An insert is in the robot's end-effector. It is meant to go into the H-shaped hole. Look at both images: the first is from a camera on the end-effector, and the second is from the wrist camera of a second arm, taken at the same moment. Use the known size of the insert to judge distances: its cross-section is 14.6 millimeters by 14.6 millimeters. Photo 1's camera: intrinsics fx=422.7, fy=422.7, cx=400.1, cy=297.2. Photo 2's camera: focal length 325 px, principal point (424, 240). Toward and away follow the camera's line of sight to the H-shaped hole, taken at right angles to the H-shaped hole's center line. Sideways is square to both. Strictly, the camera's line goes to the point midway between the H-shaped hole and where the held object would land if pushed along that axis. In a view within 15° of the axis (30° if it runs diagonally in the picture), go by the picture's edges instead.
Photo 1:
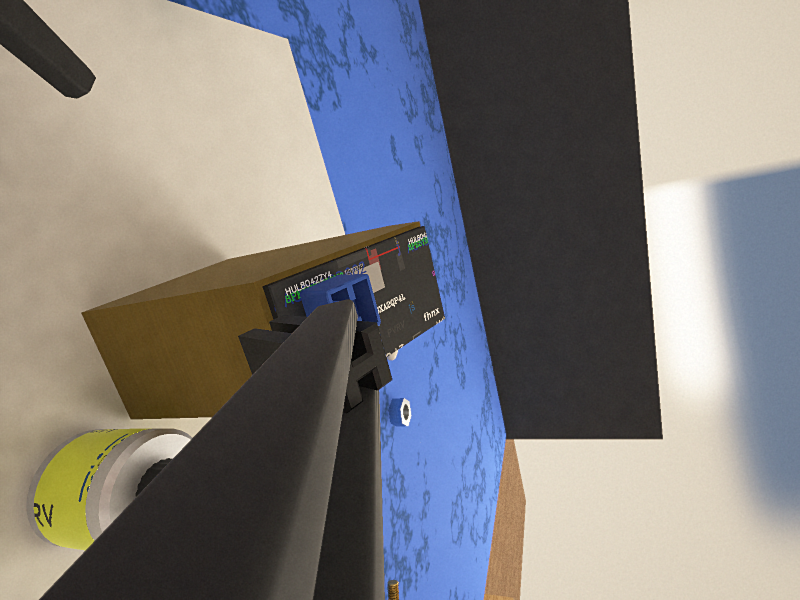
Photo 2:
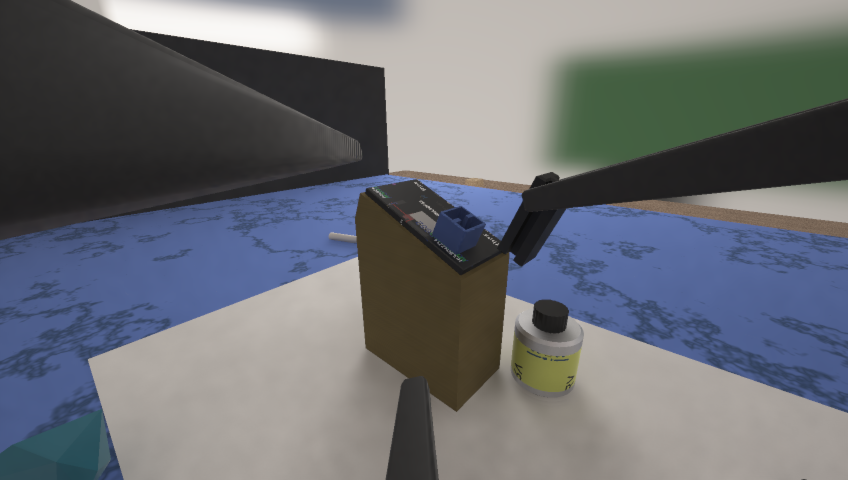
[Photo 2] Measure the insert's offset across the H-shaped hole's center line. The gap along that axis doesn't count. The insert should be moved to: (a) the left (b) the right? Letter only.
a

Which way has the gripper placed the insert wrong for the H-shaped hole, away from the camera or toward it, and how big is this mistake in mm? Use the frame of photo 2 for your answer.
Toward the camera, 15 mm.

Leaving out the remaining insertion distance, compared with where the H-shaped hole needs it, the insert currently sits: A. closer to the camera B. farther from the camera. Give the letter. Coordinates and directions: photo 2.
A

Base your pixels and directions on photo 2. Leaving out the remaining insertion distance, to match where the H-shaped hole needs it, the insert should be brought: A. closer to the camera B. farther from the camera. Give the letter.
B
